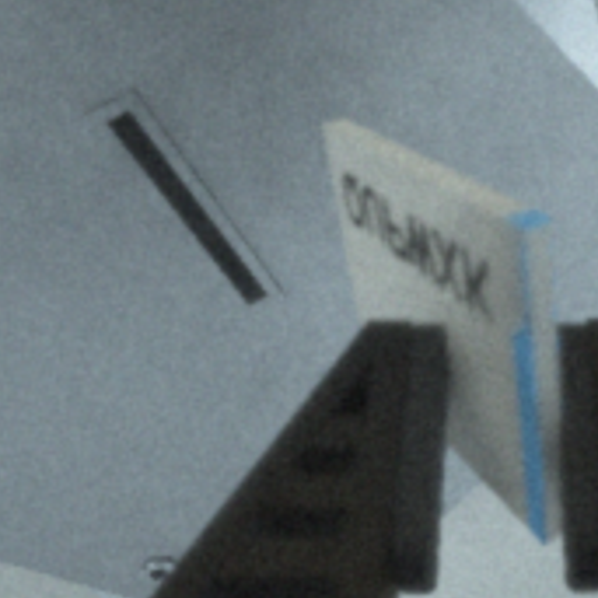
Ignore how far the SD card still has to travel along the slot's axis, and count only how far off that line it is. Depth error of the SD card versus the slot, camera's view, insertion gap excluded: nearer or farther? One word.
nearer

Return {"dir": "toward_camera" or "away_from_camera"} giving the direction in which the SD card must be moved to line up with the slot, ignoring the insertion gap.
{"dir": "away_from_camera"}

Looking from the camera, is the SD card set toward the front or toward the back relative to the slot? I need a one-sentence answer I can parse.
It is set toward the front.

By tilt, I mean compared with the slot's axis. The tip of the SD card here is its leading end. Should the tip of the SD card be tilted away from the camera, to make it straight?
No

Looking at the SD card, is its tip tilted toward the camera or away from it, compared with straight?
away

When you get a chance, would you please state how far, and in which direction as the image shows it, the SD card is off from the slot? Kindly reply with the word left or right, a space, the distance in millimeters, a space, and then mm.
right 15.0 mm

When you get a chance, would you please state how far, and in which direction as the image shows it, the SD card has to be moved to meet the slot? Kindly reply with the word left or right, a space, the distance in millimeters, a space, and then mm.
left 15.0 mm

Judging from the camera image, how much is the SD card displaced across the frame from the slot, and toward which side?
15.0 mm toward the right

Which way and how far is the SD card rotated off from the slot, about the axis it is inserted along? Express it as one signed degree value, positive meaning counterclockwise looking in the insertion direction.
-20°

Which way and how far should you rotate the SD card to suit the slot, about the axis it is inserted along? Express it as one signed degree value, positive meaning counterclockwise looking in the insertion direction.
+20°

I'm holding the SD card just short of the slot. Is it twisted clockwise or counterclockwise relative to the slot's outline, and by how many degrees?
Clockwise, 20 degrees.

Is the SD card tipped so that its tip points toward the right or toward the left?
Its tip points toward the left.

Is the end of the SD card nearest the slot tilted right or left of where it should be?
left

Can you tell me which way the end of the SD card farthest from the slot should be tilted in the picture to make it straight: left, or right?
Left
